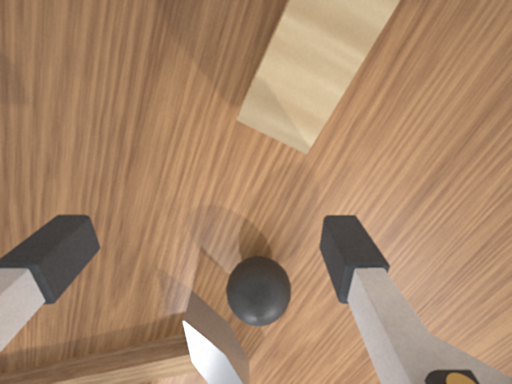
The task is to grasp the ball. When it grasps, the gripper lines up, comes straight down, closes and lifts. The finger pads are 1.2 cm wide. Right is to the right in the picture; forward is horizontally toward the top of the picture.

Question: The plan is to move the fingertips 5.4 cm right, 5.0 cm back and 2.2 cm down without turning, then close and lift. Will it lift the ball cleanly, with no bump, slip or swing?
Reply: No.

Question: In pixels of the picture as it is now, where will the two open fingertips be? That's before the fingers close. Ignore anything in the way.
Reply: (256, 288) and (405, 288)
